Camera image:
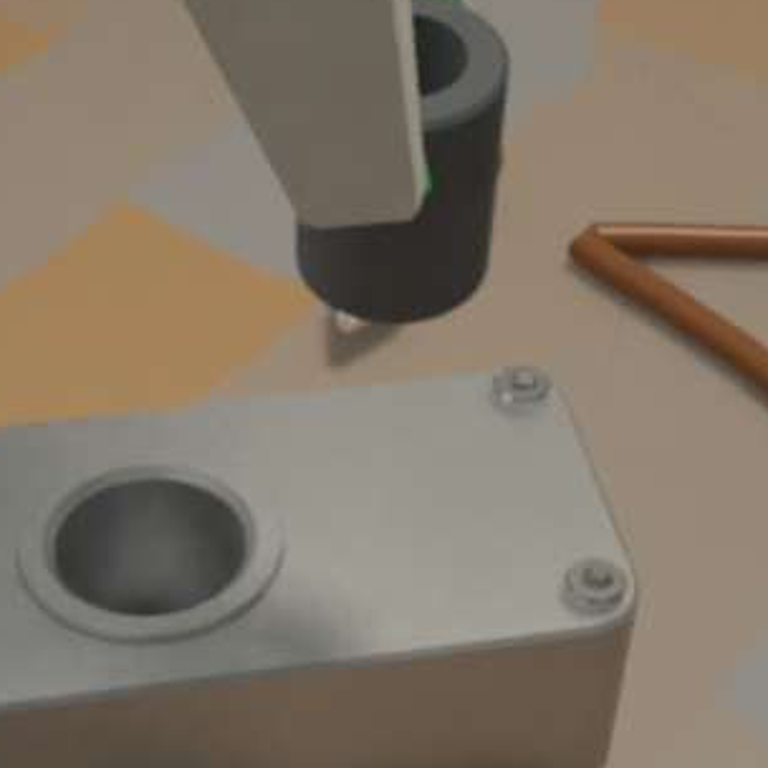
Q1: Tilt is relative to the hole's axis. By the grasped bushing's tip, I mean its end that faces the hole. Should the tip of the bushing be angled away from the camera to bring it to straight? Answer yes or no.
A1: no
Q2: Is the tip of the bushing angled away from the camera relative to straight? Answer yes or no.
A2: yes
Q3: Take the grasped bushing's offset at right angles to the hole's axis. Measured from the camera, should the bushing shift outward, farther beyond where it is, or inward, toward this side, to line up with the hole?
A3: Outward
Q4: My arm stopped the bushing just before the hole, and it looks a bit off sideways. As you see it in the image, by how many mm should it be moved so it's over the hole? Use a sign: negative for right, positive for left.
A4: +25 mm
